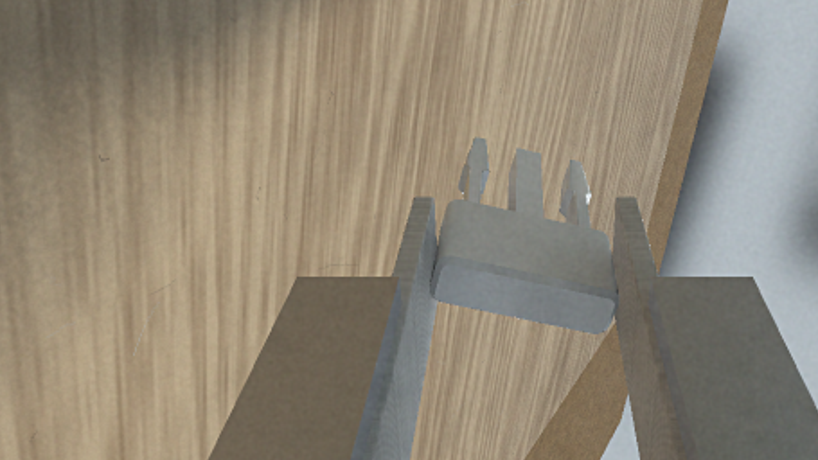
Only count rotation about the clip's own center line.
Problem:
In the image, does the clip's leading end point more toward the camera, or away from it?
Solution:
Away
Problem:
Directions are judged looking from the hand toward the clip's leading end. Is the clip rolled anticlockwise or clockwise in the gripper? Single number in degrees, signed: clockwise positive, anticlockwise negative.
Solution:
15
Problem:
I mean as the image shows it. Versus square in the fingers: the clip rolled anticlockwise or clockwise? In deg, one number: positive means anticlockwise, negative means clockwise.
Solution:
-15
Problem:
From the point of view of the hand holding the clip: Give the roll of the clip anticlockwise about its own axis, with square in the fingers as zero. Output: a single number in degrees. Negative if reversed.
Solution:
-15
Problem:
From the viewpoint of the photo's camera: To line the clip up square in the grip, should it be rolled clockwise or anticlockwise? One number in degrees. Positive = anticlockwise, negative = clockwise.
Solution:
15
